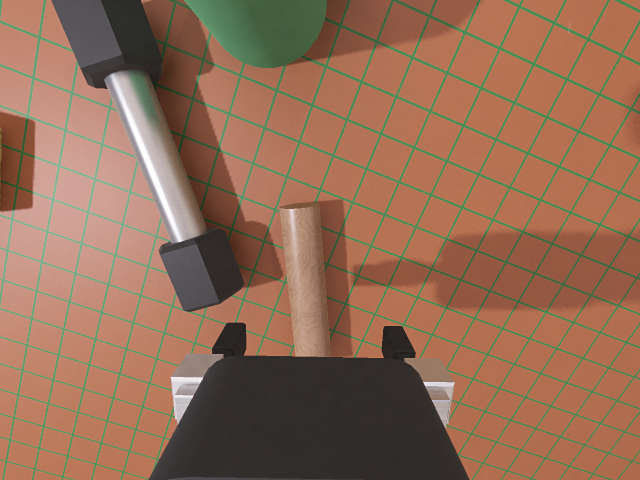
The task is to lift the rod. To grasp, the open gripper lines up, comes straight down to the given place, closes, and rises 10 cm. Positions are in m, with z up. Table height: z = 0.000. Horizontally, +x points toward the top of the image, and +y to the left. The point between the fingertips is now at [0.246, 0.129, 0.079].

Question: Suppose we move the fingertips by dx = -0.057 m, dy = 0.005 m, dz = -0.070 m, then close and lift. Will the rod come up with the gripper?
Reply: Yes

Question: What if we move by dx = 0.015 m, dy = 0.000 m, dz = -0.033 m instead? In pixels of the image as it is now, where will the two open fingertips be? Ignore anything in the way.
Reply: [257, 284] and [372, 286]

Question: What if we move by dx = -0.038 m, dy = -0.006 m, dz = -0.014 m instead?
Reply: [266, 381] and [385, 383]

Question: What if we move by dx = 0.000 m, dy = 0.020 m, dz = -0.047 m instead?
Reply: [232, 297] and [338, 300]

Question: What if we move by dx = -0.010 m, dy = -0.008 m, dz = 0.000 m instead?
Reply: [262, 352] and [395, 355]

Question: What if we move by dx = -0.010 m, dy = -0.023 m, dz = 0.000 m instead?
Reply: [291, 353] and [425, 355]

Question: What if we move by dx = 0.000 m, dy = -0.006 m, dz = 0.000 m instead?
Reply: [257, 336] and [392, 338]

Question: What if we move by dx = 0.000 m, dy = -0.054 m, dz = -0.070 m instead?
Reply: [342, 284] and [436, 286]
